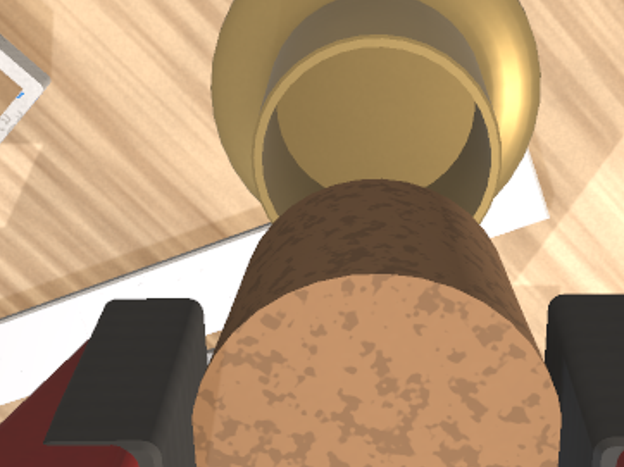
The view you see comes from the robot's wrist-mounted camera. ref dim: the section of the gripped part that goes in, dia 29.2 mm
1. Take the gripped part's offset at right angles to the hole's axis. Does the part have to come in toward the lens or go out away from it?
in
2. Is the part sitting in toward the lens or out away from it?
out
